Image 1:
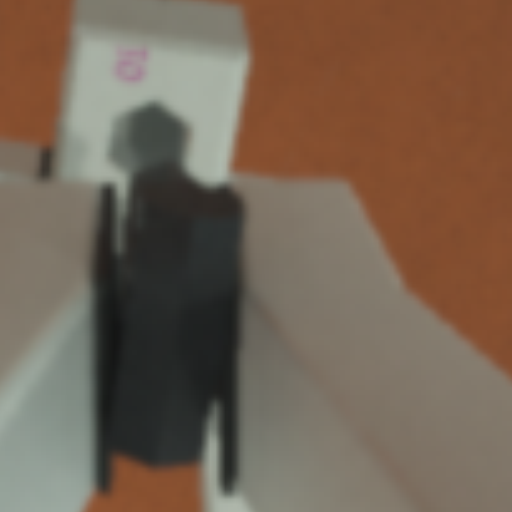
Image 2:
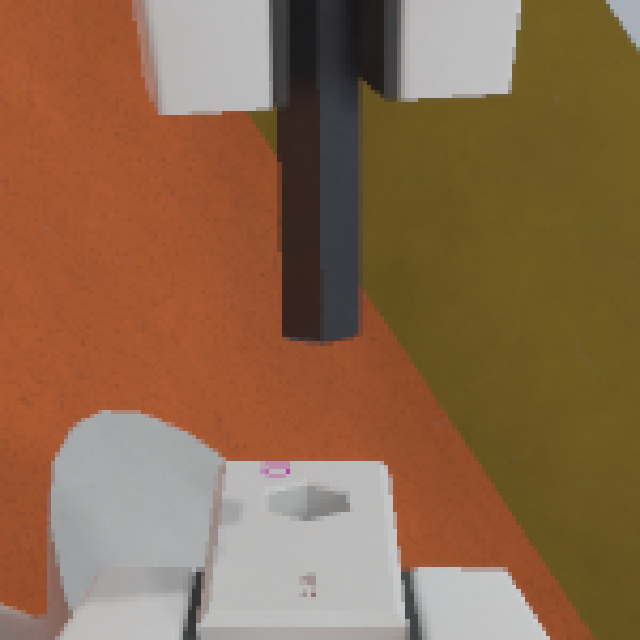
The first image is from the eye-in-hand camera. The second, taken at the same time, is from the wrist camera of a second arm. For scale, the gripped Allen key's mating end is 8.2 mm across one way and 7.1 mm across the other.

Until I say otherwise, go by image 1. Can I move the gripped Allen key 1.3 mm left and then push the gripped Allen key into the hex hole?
Yes. It's already straight, so go ahead.
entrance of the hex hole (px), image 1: (148, 143)
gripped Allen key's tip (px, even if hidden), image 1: (163, 198)
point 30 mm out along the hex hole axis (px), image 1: (151, 253)
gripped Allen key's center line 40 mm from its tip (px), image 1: (163, 379)
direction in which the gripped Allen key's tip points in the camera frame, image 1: [0.06, -0.37, 0.93]
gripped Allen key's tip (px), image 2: (320, 333)
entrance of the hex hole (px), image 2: (306, 500)
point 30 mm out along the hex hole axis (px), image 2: (308, 188)
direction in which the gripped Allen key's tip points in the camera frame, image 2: [0.04, 0.88, 0.47]
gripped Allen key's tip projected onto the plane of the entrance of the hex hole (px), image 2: (319, 498)
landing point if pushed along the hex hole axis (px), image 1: (160, 142)
